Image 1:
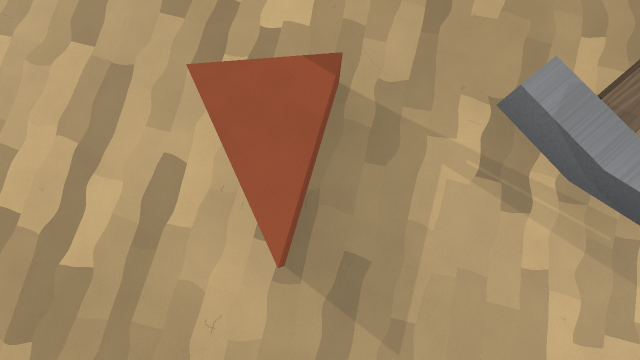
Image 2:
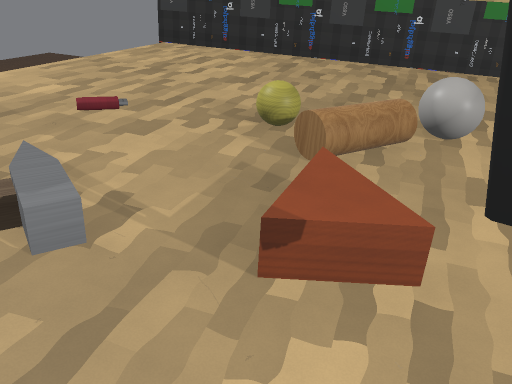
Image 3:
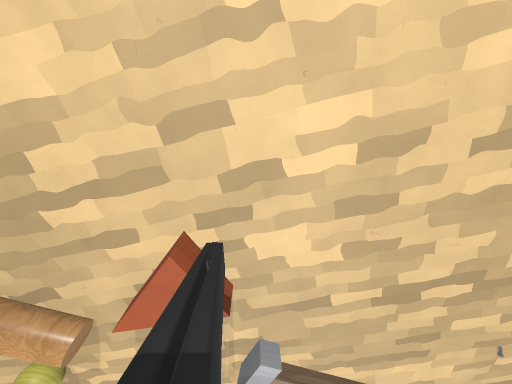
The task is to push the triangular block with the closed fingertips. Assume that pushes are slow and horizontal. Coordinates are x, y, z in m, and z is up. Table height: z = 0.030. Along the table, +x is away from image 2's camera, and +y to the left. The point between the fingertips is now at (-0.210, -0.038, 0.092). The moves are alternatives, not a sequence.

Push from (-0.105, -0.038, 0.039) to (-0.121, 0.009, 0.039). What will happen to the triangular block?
It slides, and turns counterclockwise by about 40° (seen from above).

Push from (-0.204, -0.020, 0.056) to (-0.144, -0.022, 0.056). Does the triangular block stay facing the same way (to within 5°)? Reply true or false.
false

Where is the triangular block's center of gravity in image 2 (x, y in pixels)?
(333, 218)

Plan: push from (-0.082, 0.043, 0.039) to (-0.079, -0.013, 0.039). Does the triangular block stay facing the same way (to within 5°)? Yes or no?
No

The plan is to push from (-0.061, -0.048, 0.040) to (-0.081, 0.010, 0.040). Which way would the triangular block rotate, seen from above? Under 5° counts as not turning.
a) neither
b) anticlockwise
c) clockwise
b

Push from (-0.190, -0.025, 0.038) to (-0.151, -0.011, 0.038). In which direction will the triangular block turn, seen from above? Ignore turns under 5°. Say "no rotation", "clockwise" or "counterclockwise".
no rotation

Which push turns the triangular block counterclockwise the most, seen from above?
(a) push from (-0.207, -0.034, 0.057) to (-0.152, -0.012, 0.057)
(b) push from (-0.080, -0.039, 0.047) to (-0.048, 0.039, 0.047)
(b)

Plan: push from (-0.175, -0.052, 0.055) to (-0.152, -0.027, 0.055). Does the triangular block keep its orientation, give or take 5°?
Yes

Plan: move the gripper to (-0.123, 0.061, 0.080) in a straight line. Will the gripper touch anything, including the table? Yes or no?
No
